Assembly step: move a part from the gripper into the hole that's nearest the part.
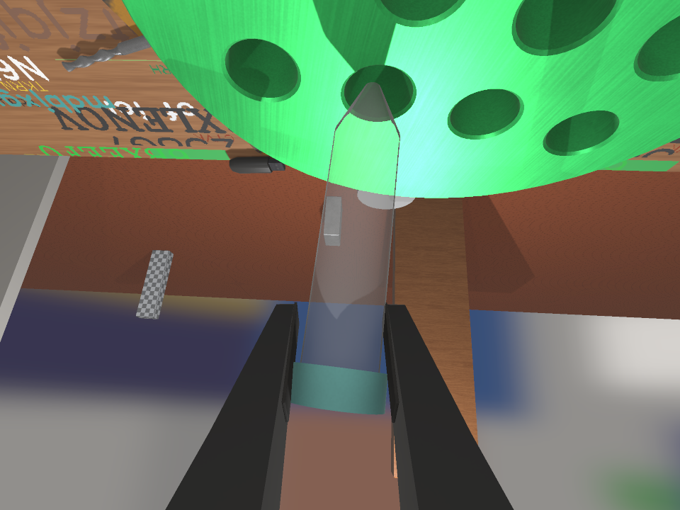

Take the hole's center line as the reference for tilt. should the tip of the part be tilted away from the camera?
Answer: yes

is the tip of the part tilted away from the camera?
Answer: no

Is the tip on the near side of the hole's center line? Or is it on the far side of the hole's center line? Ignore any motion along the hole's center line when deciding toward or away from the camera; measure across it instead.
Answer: near side

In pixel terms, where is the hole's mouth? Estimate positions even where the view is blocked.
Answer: [378, 95]

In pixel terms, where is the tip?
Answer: [372, 87]

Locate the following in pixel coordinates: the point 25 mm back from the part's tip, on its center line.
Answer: [366, 137]

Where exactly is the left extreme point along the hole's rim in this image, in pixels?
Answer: [344, 96]

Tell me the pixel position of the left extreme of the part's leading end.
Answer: [364, 87]

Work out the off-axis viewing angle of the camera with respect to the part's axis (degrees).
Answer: 49

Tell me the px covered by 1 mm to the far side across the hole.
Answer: 1.7

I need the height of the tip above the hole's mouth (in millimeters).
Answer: 1.7

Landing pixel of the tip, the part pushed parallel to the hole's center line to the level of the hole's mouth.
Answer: [372, 84]
